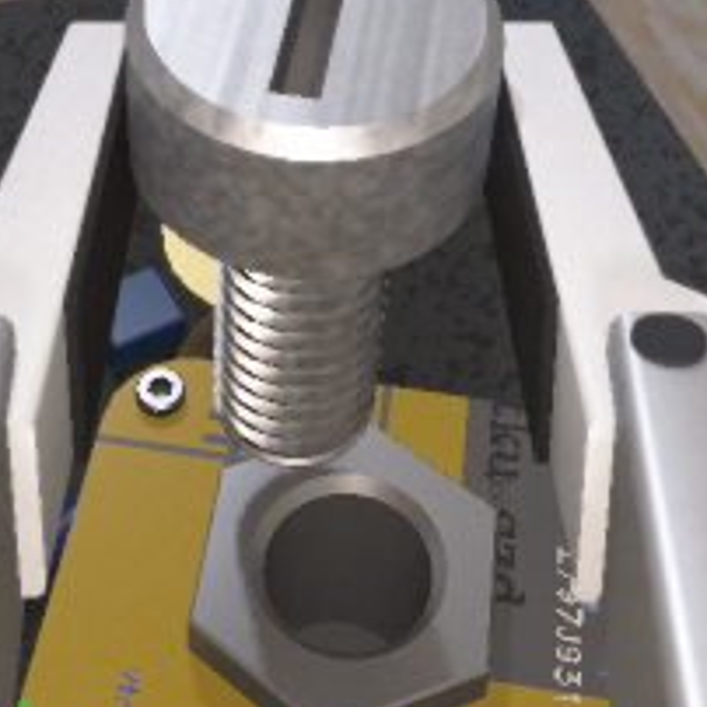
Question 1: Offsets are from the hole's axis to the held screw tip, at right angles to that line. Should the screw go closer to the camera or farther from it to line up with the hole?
Closer

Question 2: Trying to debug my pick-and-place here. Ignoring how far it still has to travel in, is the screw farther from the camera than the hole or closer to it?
Farther

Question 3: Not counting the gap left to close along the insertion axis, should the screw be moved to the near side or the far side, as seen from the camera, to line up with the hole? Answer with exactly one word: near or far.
near

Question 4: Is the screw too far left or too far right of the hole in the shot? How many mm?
Left, 6.3 mm

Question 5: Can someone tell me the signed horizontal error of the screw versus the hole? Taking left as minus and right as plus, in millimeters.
-6.3 mm
